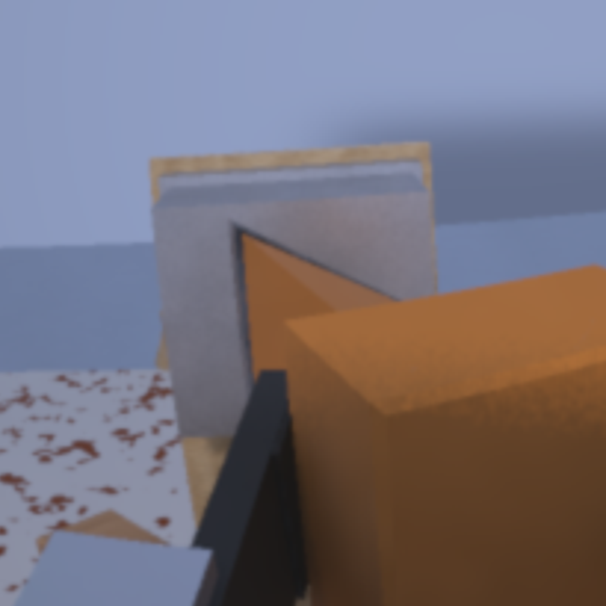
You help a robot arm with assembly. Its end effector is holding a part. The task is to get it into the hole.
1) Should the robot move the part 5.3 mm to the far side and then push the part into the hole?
Not yet. Tilt the part's tail end 19 degrees left and 2 degrees to the near side, pivoting on its leading end. Then make that move, and slide it straight in.
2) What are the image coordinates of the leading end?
[297, 312]
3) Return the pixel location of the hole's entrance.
[299, 319]
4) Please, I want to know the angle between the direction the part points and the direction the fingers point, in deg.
33 degrees
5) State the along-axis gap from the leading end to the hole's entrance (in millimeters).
13.5 mm
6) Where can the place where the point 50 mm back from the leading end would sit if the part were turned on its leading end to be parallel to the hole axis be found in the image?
[301, 435]
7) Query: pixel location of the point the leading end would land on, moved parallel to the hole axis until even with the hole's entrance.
[296, 291]
